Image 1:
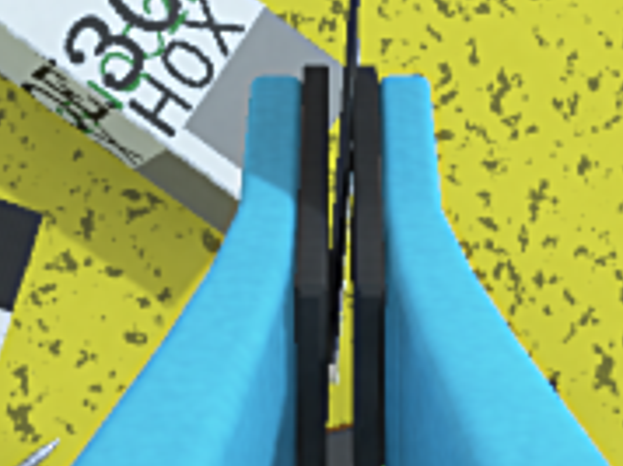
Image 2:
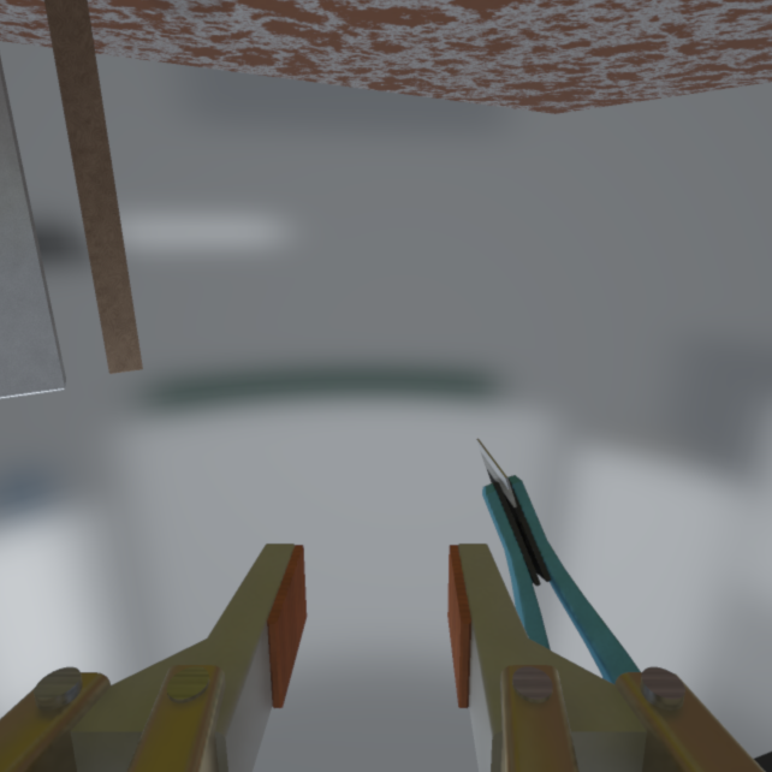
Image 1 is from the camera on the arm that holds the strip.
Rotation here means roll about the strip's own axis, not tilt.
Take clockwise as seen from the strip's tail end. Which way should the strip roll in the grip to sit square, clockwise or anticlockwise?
Anticlockwise
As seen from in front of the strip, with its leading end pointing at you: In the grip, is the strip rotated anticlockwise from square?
Yes
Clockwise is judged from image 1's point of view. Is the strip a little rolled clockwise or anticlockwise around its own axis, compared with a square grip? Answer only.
Clockwise
